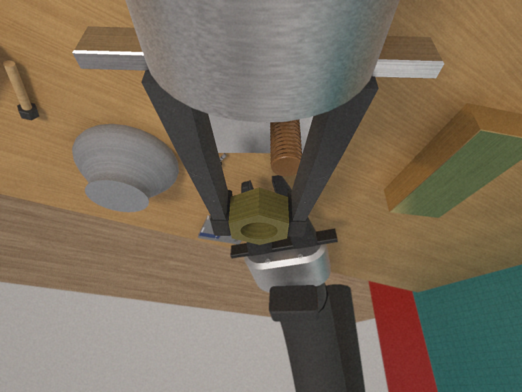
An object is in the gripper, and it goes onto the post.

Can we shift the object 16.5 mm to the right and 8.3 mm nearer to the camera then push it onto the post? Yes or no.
Yes. It's already straight, so go ahead.

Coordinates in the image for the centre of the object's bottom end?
(259, 205)

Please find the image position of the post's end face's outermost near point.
(287, 157)

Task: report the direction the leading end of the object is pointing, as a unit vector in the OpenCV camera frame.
[0.00, -0.84, 0.54]

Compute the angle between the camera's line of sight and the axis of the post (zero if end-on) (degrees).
52

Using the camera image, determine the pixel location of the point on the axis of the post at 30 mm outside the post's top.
(288, 210)

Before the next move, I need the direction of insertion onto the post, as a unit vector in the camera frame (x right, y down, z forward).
[0.00, -0.84, 0.54]

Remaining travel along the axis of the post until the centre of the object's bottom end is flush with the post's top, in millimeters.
21.1 mm

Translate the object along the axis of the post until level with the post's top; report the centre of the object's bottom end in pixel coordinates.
(260, 176)

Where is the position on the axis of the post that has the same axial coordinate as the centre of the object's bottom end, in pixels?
(288, 196)
